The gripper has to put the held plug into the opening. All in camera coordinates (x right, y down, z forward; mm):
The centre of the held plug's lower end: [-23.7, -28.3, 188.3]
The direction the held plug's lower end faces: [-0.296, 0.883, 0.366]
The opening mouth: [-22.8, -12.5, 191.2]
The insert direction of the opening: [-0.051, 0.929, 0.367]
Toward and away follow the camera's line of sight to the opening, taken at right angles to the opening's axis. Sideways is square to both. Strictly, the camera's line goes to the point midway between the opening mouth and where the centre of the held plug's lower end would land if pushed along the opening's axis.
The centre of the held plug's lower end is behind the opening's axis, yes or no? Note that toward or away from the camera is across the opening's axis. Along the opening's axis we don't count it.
Yes
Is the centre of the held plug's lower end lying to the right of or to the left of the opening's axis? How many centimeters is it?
Left, 0.14 cm
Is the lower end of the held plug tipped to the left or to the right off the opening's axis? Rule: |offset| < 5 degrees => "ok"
Left
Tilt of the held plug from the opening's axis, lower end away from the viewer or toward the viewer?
Away
